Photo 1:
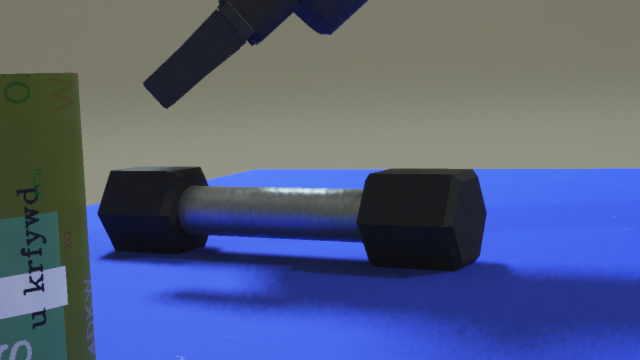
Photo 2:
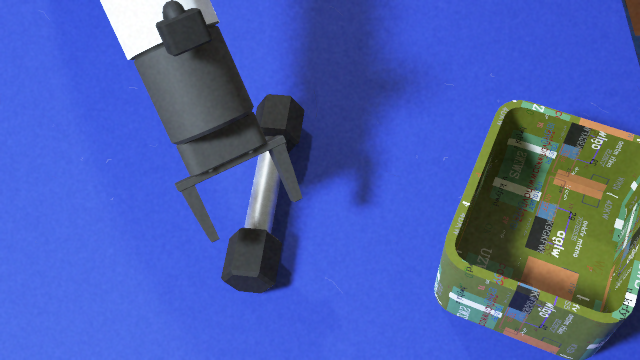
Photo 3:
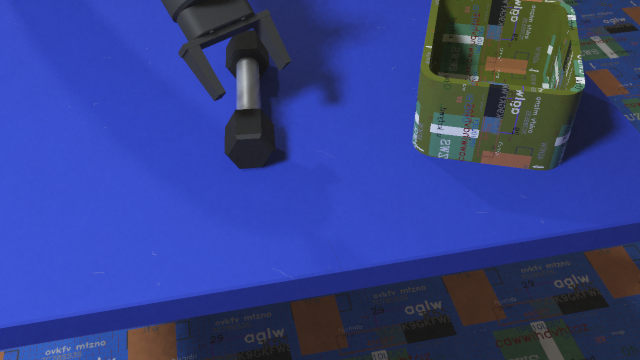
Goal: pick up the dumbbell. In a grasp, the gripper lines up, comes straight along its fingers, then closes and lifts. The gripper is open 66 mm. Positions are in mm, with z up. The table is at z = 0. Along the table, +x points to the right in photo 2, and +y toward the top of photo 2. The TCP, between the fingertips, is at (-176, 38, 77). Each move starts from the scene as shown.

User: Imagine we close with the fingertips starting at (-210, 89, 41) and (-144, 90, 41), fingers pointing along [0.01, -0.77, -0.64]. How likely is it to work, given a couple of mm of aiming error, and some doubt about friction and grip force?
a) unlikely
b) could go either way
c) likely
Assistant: a

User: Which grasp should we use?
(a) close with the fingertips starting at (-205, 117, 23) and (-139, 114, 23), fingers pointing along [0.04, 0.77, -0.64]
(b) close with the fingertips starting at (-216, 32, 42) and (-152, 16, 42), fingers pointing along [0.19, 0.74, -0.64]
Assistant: (a)

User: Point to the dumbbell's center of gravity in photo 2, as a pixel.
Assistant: (265, 188)

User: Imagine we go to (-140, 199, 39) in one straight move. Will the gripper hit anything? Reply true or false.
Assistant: true
